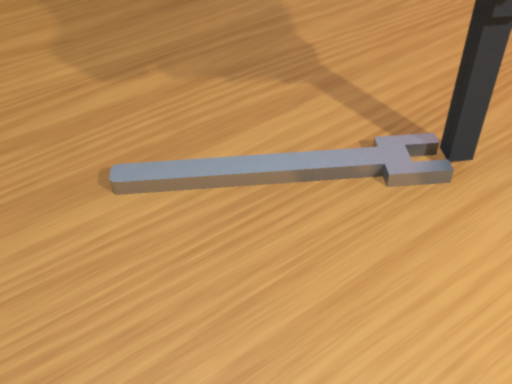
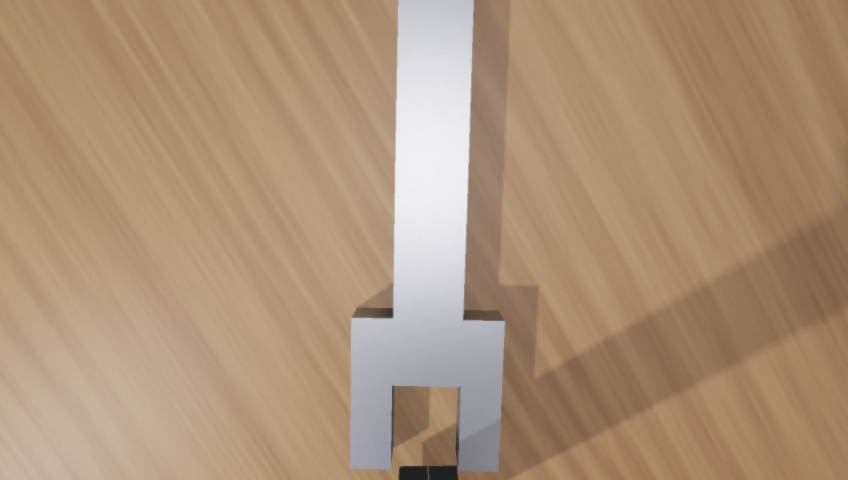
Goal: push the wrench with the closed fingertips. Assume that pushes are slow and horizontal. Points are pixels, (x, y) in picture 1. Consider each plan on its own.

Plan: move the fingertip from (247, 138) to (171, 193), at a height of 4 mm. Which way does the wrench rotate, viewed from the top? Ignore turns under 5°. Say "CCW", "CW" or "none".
CCW

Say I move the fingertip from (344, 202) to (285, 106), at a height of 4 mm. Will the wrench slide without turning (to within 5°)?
No

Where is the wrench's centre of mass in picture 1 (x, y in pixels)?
(294, 167)
